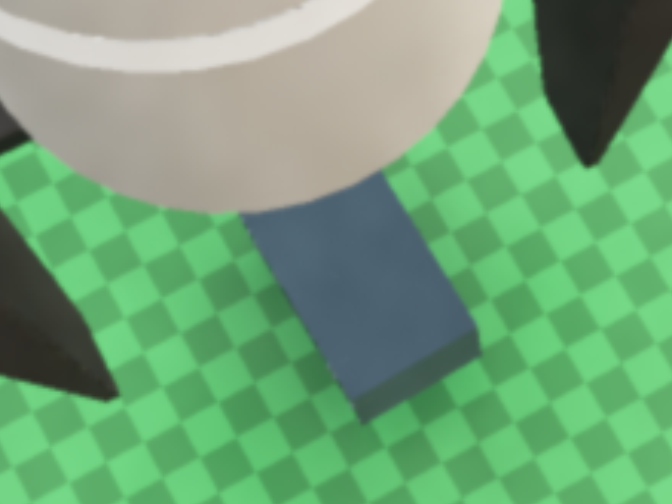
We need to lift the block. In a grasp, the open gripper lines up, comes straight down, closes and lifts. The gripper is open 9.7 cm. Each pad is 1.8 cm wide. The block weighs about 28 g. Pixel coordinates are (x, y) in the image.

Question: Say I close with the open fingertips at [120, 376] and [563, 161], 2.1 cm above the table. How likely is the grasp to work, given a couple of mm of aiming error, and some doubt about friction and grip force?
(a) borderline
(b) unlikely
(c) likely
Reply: c
